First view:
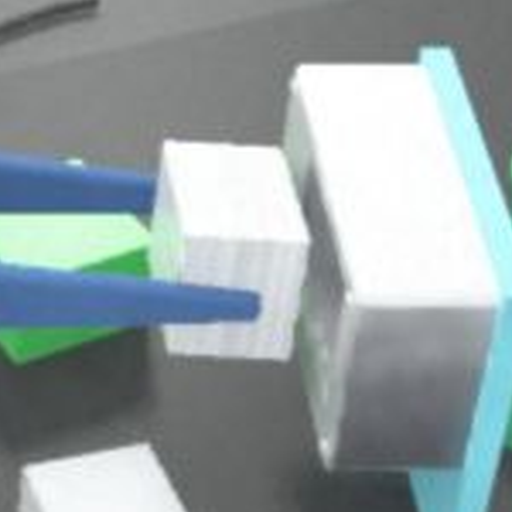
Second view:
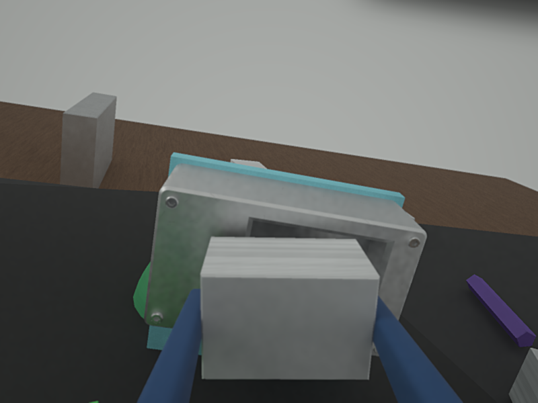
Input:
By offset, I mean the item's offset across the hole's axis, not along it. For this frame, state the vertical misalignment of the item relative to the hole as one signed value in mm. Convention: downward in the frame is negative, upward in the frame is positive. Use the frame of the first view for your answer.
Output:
+6.9 mm
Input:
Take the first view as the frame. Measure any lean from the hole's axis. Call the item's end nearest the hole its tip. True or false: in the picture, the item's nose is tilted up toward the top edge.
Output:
False
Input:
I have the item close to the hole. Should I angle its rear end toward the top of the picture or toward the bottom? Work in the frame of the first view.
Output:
Bottom
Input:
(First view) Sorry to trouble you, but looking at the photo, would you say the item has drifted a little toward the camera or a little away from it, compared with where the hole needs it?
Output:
away
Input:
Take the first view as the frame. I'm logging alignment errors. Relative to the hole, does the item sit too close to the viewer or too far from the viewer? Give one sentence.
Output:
It sits too far from the viewer.
